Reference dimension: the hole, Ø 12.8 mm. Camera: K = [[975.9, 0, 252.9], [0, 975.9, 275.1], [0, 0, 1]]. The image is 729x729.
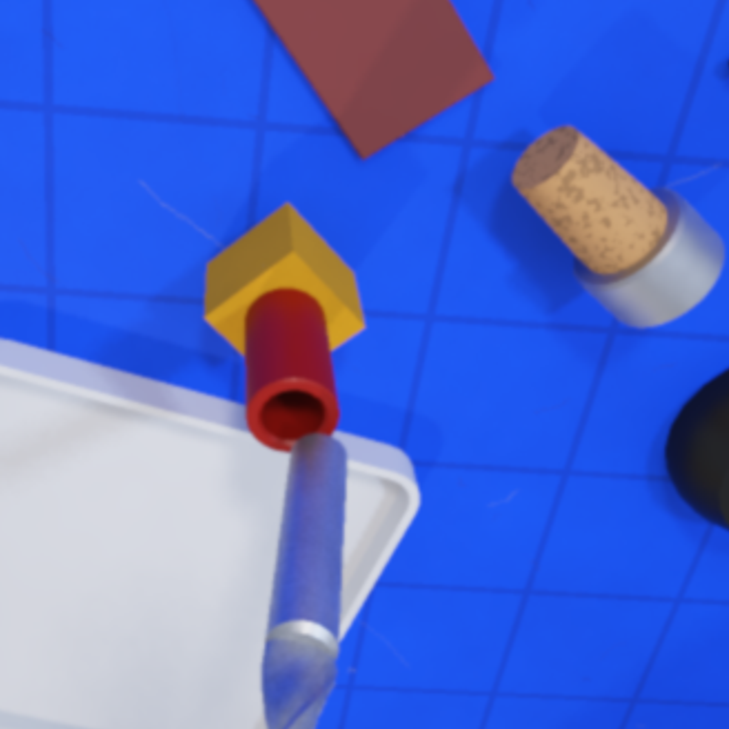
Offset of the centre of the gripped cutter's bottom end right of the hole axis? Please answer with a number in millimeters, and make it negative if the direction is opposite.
4.5
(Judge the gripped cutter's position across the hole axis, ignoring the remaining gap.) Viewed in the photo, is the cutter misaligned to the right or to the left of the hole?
Right
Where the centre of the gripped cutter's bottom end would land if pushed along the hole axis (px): (318, 446)
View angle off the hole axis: 38 degrees
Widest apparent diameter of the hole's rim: 64 px
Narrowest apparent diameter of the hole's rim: 51 px
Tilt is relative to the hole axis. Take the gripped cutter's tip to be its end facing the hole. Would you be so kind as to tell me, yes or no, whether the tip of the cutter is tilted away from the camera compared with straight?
Yes
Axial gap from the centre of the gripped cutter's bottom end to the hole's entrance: 2.2 mm
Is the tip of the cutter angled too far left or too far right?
Too far right
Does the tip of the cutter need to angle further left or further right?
Further left
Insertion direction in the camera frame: [-0.02, -0.50, 0.87]
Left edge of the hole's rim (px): (261, 420)
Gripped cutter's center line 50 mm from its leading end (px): (300, 651)
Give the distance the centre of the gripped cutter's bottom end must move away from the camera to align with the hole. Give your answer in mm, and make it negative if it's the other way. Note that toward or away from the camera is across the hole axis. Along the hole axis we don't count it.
-8.0
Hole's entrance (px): (293, 417)
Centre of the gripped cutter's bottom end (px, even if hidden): (319, 453)
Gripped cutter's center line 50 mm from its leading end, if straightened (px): (343, 664)
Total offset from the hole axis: 9.2 mm
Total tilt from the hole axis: 8 degrees
